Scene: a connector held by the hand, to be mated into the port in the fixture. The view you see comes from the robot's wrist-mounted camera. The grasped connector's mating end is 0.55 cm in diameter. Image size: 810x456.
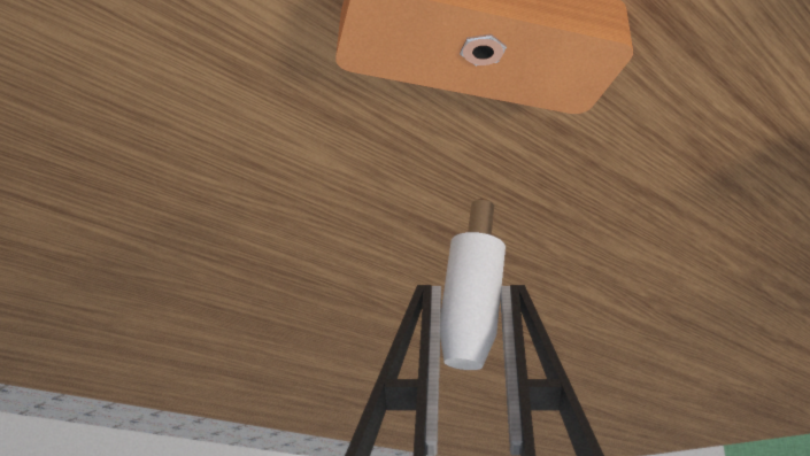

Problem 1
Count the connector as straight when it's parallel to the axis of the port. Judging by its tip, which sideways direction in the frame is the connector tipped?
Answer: Right
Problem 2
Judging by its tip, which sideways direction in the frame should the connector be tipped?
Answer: Left
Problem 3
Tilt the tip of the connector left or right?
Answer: Left
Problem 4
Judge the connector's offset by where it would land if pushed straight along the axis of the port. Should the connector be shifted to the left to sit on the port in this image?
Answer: No
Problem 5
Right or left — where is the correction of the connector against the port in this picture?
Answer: Right
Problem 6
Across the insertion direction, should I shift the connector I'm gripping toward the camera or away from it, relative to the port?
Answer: I should shift it toward the camera.
